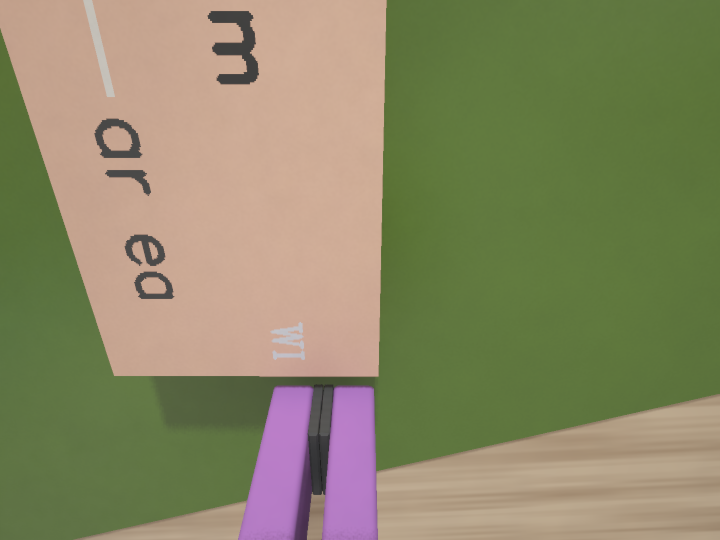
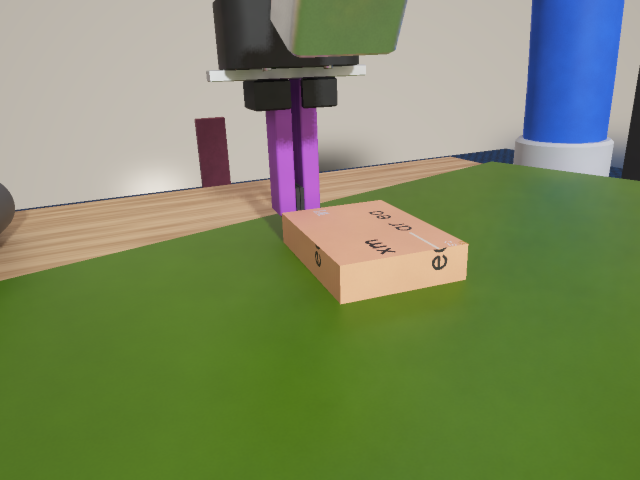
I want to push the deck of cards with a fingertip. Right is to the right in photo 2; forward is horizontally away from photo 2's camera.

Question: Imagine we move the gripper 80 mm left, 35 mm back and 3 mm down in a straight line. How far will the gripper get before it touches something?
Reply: All the way
